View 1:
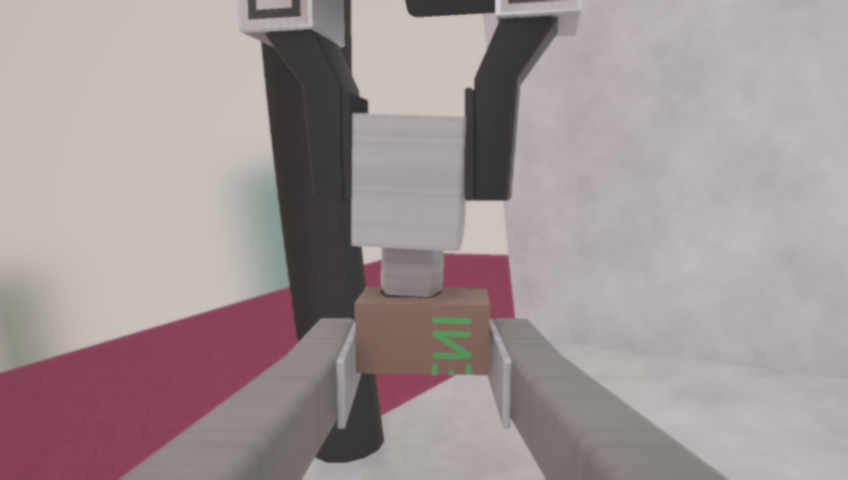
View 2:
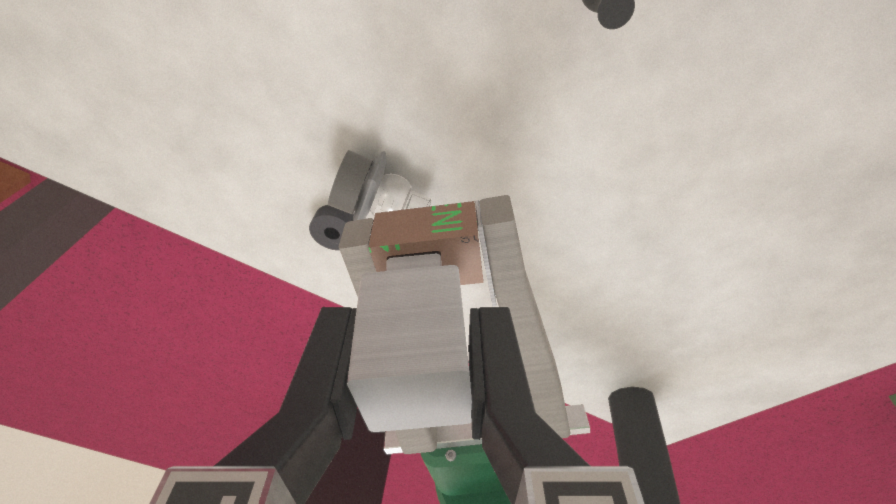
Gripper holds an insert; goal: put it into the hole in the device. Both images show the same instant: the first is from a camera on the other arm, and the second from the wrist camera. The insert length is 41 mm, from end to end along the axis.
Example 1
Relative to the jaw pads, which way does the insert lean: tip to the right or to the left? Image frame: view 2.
Left
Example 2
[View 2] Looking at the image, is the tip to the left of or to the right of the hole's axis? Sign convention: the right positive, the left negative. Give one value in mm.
0
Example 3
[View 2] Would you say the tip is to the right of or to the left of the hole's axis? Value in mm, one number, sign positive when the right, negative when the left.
0
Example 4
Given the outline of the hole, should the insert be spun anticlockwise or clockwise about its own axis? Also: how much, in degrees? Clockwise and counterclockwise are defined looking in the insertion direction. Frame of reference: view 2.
Anticlockwise, 3.1°
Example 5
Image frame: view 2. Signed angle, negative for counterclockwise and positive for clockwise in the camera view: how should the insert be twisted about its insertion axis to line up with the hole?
-3.1°
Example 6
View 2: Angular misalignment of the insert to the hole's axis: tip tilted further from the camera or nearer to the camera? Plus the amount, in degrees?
Nearer, 2.7°
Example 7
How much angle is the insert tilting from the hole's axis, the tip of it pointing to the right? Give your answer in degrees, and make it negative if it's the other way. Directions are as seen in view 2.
-2.7
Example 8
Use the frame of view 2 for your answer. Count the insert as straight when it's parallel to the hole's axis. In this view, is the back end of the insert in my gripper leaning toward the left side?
No
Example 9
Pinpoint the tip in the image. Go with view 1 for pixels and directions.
[409, 291]
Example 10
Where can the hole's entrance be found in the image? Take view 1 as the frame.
[410, 293]
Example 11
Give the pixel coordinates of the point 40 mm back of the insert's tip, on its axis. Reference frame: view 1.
[414, 118]
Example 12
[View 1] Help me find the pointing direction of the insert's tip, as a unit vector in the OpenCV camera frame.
[-0.03, 0.98, 0.18]
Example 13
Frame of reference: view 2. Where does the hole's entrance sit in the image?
[415, 264]
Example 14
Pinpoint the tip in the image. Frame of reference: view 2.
[415, 265]
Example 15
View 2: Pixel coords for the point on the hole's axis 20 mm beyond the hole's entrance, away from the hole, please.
[412, 319]
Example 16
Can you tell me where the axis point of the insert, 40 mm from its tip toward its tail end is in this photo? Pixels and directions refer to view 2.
[415, 400]
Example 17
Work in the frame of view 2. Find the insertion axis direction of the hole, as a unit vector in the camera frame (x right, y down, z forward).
[-0.01, -0.65, 0.76]
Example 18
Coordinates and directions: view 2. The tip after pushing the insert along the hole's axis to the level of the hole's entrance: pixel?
[415, 263]
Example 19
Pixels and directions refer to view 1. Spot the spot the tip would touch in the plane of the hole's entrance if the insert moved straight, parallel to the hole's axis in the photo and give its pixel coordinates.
[409, 293]
